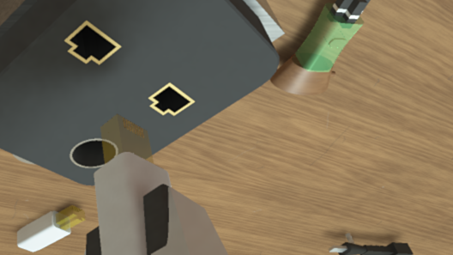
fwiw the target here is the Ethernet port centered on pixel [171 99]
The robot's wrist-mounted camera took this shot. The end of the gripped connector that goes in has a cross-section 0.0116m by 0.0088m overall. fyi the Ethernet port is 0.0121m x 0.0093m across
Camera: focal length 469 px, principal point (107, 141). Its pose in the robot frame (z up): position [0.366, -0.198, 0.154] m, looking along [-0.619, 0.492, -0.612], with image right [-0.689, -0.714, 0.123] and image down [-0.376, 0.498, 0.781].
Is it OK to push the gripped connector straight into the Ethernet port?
Not yet. Roll the gripped connector 3° clockwise, as seen from its rear end. Move the gripped connector 16.0 mm right and 19.7 mm away from the camera. Then push it straight in.
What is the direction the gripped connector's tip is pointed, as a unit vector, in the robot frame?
[-0.04, 0.00, -1.00]
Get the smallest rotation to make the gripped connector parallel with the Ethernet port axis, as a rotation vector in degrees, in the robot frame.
[0, -2, 0]
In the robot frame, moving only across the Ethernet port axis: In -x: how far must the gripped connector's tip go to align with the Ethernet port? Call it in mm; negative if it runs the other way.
+25.1
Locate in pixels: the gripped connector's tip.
(124, 128)
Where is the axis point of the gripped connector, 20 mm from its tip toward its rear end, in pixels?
(133, 189)
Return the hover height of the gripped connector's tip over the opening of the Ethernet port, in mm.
23.1
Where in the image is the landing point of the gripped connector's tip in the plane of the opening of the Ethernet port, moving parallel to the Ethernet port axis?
(113, 70)
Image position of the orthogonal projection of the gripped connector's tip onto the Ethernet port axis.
(187, 155)
